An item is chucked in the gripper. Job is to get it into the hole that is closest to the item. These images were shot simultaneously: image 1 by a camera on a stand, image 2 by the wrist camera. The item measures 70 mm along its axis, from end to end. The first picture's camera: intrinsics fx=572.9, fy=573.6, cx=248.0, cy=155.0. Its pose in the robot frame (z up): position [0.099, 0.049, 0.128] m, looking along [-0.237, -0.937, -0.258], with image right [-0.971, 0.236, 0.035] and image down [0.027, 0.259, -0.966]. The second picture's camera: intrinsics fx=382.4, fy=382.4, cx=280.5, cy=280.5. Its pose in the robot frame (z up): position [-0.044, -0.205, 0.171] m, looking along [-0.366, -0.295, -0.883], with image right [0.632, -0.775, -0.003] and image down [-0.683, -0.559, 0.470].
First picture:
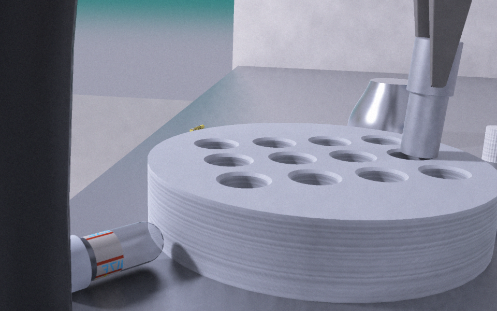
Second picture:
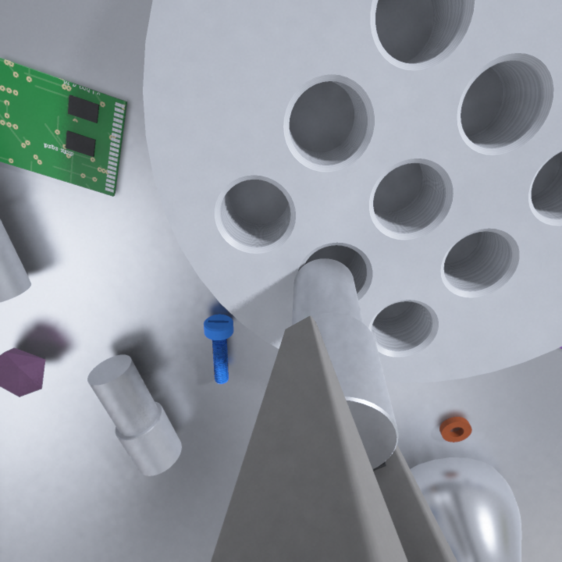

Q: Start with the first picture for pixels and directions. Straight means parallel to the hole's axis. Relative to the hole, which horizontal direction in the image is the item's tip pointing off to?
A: Left

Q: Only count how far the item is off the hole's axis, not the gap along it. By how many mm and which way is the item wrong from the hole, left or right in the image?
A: 5 mm right
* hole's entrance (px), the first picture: (410, 154)
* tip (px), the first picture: (418, 153)
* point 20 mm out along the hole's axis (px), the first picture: (413, 123)
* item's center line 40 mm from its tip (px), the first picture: (430, 90)
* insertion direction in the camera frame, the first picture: [-0.04, 0.97, 0.26]
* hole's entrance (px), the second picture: (334, 277)
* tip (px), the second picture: (323, 285)
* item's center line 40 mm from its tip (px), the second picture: (329, 353)
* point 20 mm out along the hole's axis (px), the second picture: (342, 304)
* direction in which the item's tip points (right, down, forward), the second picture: [0.05, -0.50, 0.86]
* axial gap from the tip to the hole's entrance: 1 mm
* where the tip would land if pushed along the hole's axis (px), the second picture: (323, 284)
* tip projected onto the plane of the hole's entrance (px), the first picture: (418, 154)

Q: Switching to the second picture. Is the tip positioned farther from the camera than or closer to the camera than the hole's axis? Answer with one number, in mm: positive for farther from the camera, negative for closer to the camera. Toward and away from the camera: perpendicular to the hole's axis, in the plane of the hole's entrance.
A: 2

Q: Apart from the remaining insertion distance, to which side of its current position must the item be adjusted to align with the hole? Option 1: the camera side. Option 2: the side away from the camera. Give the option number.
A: 1
